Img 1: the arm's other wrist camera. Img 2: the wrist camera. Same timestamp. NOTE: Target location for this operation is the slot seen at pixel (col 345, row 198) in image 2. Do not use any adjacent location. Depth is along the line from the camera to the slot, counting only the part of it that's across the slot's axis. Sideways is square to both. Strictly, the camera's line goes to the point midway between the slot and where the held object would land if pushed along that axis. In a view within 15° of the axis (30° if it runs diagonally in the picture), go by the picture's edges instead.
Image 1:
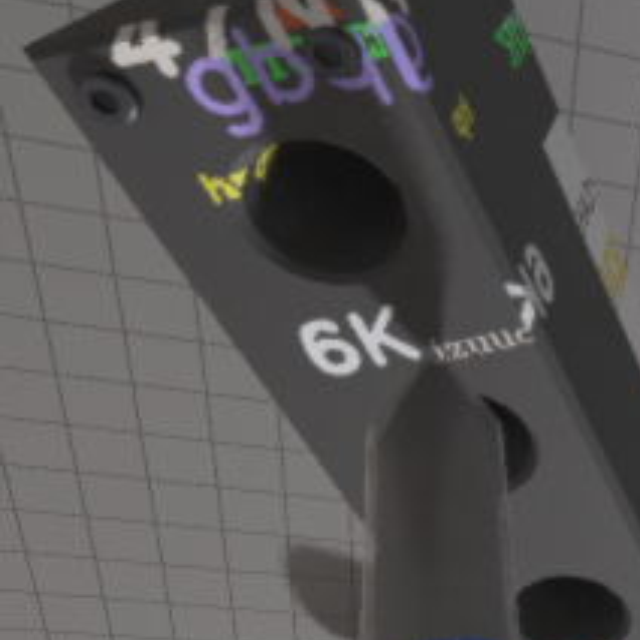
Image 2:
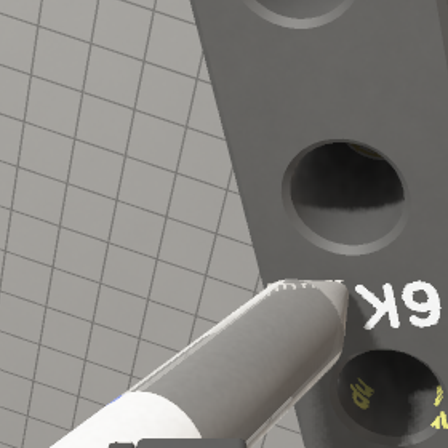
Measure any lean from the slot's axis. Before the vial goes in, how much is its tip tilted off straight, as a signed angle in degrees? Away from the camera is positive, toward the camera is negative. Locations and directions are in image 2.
+5.5°
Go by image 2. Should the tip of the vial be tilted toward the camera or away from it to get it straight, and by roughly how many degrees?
Toward the camera, 5.5°
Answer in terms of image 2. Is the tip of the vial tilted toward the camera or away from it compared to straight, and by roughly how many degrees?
Away from the camera, 5.5°
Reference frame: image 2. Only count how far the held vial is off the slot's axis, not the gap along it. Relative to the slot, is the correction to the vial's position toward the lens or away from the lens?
Toward the lens
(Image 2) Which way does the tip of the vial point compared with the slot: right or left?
Right
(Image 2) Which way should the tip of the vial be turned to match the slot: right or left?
Left
